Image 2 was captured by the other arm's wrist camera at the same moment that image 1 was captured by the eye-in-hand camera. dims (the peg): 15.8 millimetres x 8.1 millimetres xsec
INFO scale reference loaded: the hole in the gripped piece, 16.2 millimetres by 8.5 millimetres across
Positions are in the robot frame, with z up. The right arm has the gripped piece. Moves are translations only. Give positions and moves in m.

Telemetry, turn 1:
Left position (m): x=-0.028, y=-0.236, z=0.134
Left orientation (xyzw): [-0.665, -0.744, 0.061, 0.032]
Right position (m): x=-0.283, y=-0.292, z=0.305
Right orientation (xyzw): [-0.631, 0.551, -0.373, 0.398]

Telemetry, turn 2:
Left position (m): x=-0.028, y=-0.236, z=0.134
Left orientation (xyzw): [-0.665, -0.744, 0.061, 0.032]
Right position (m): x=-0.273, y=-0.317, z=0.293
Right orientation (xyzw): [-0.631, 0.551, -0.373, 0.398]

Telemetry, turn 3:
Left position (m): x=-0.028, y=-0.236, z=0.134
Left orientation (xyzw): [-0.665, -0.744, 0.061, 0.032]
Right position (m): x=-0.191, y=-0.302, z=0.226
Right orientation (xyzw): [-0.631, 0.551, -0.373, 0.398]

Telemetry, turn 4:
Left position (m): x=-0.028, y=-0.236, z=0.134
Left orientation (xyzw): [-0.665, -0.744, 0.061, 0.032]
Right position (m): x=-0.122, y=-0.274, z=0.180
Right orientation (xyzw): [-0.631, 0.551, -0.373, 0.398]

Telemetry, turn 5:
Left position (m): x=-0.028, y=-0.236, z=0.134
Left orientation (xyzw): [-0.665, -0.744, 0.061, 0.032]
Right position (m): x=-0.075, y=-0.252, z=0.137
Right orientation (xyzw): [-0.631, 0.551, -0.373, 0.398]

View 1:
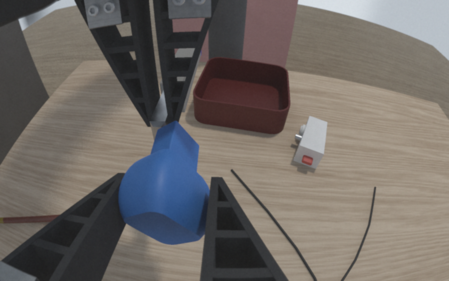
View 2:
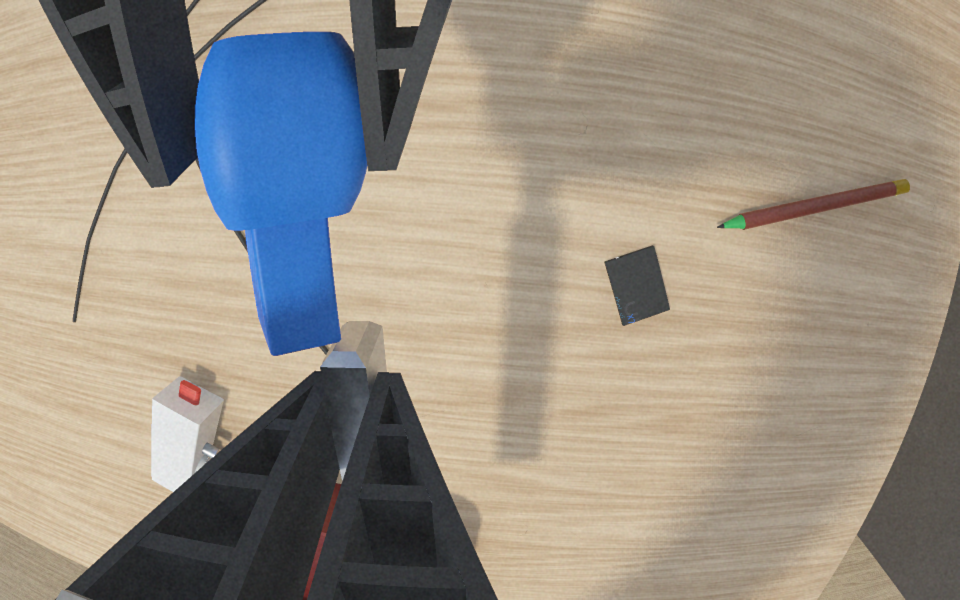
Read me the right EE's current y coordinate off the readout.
-0.252 m

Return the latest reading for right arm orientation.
[-0.631, 0.551, -0.373, 0.398]
